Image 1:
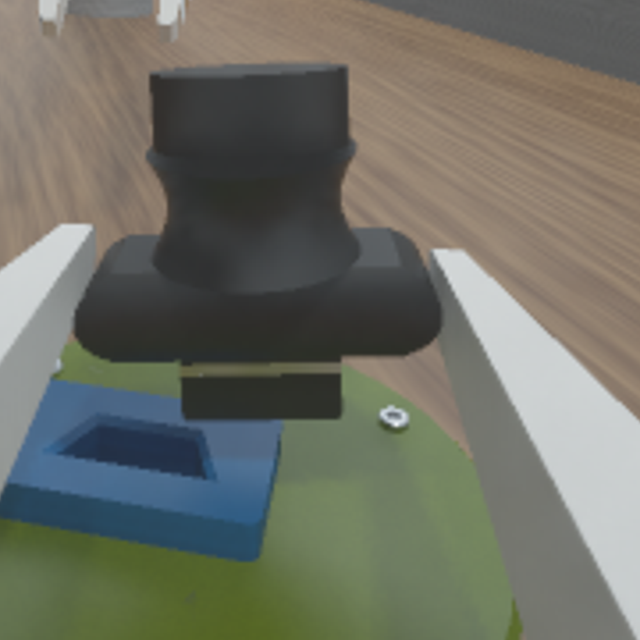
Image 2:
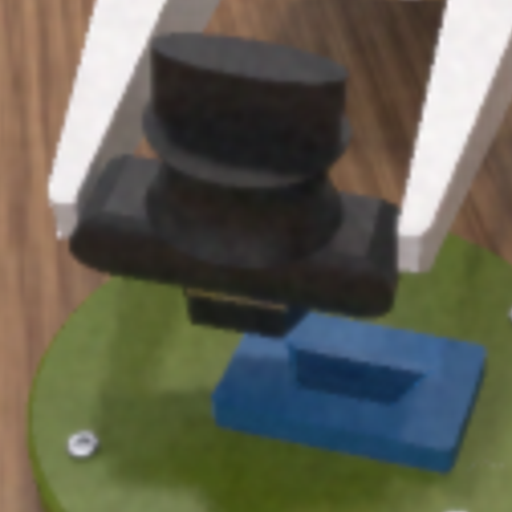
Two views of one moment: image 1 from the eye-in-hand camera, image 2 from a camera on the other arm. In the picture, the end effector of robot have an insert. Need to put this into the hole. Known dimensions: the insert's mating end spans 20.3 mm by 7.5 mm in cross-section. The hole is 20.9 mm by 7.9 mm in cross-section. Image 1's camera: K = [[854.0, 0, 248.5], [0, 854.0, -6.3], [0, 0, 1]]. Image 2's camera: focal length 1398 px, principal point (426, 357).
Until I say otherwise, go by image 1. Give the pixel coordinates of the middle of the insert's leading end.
(263, 404)
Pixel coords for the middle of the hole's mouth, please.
(138, 443)
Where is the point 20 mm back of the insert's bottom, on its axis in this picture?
(256, 256)
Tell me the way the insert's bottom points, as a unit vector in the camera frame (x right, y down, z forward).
[0.05, 0.99, 0.09]
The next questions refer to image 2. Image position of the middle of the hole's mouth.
(351, 373)
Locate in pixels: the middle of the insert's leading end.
(242, 315)
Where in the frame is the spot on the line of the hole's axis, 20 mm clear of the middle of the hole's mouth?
(348, 269)
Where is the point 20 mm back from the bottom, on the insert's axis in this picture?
(245, 210)
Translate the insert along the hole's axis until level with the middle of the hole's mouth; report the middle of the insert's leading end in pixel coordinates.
(246, 354)
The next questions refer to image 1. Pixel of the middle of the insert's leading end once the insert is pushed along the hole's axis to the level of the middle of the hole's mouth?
(259, 460)
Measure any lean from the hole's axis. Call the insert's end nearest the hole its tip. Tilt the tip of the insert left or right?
Left
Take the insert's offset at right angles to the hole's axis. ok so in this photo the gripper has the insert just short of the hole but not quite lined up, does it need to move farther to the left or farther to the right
farther to the left
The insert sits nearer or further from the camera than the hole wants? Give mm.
Nearer, 2.7 mm.
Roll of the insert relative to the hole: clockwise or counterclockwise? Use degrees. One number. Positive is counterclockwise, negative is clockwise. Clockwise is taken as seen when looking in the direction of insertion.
7
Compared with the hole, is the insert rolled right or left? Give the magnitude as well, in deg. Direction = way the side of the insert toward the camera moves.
7 deg right
